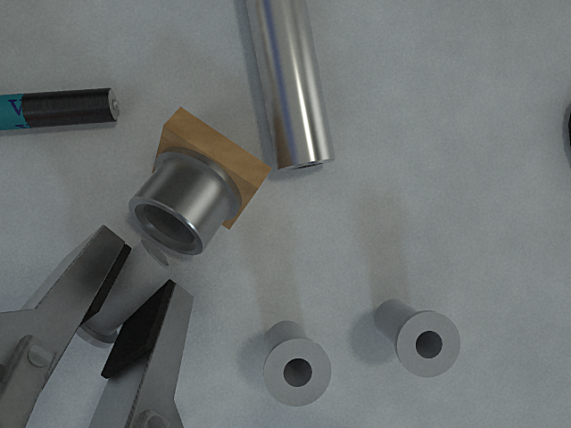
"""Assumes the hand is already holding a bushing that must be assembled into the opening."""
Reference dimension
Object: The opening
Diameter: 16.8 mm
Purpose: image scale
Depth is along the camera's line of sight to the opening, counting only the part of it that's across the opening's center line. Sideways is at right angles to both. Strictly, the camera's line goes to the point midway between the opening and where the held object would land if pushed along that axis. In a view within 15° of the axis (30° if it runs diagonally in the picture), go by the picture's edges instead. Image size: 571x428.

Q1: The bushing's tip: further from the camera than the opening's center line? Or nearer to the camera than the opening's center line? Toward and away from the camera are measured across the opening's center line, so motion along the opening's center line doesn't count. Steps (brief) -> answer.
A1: Tip at [158, 256], opening at [165, 228]
Gap along the axis ≈ 4.0 mm
Pushed straight in, it lands at [166, 245]
Its miss has a component of 13.9 px further from the camera
Scale that way ≈ 1.29 px/mm
Offset = 13.9 / 1.29 = 10.8 mm
So: Further
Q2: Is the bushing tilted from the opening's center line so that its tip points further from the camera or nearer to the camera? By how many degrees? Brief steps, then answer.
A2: If it were straight, the bushing would be seen about 71° from end-on
It's seen about 102° from end-on
Its tail end leans 102 - 71 = 31° further from the camera, so its tip points nearer to the camera
So: 31 deg nearer
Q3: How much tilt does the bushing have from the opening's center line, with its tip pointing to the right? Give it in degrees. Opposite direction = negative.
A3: 10
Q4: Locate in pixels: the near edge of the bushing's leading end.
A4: [154, 258]
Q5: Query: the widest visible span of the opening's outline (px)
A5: 61
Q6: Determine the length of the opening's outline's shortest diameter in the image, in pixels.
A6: 23
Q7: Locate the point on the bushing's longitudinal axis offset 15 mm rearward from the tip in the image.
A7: [121, 291]
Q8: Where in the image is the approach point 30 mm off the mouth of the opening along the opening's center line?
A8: [95, 320]
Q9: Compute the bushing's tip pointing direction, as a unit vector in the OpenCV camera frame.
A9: [0.72, -0.69, 0.07]
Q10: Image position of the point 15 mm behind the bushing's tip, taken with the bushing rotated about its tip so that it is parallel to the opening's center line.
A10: [127, 298]
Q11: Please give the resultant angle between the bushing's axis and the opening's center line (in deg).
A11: 33
